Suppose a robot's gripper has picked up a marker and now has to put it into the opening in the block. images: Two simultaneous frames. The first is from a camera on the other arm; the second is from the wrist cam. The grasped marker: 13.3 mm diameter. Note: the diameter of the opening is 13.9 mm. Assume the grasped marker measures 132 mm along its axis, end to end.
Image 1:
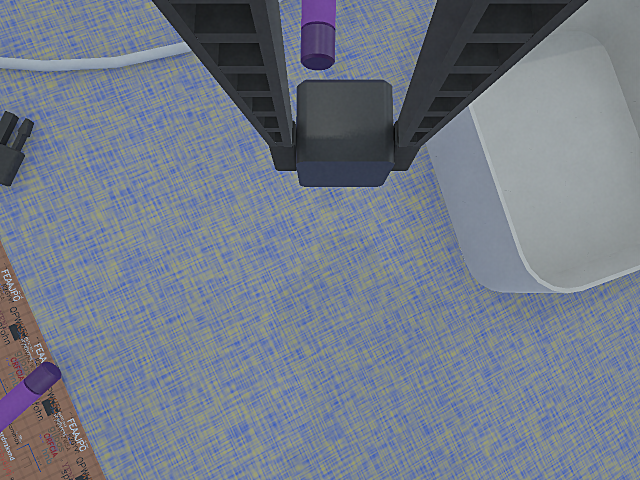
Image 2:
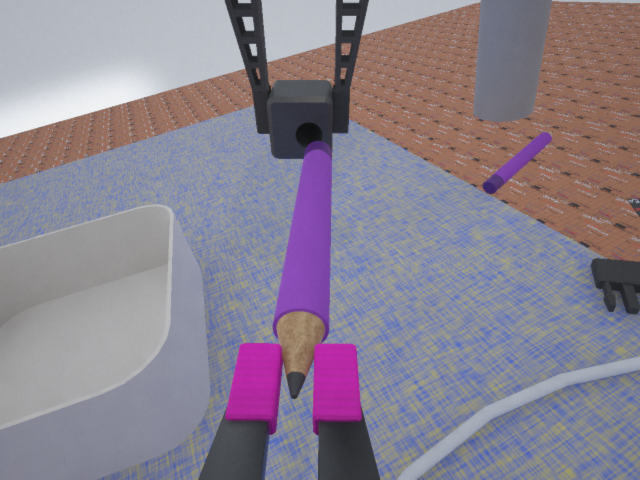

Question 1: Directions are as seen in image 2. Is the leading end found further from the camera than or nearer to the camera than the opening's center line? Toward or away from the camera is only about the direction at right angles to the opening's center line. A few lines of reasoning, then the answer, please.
Image 2: leading end at [318, 153], opening at [309, 135]
Image 1: leading end at [317, 64], opening at [330, 101]
Let g be the gap along the axis, d the offset away from image 2's camera, and s the offset to the right in image 2
s ≈ 5.2 mm
In image 2 it looks 8.0 mm out along the axis: 0.4 g + 0.92 d - 0.03 s = 8.0
In image 1 it looks 13.9 mm out along the axis: 0.91 g - 0.42 d - 0.02 s = 13.9
Solving: g = 16.2 mm, d = 1.8 mm
Final answer: further
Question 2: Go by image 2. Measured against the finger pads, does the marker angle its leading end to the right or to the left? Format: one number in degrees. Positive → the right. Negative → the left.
1
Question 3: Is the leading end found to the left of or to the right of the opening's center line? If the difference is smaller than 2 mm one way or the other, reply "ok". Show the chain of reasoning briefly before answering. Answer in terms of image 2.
Leading end at [318, 153], opening at [309, 135]
Gap along the axis ≈ 16.4 mm
Pushed straight in, it lands at [318, 139]
Its miss has a component of 10.1 px to the right
Scale that way ≈ 1.95 px/mm
Offset = 10.1 / 1.95 = 5.2 mm
Final answer: right
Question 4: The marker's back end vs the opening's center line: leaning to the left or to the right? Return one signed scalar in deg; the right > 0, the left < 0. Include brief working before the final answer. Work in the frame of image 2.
Leading end at [318, 153]
50 mm back along its center line: [313, 201]
If it were straight, that would be at [316, 212]
The difference has a component of 3.6 px to the left
At about 2.65 px/mm, that's 3.6 / 2.65 = 1.4 mm
Its back end leans asin(1.4 / 50) = 2° that way, so its leading end points to the right
Final answer: -2
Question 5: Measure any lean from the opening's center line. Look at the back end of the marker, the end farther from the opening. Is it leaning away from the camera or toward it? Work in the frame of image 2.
Toward it
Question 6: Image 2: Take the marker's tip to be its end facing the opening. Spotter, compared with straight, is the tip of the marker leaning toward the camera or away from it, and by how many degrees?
Away from the camera, 5°
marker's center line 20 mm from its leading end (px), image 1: [318, 13]
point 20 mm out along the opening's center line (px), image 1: [330, 52]
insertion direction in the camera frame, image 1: [0.00, 0.99, -0.13]
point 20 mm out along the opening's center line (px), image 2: [307, 152]
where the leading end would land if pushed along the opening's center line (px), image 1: [317, 104]
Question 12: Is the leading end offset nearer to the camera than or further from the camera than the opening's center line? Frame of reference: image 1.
further
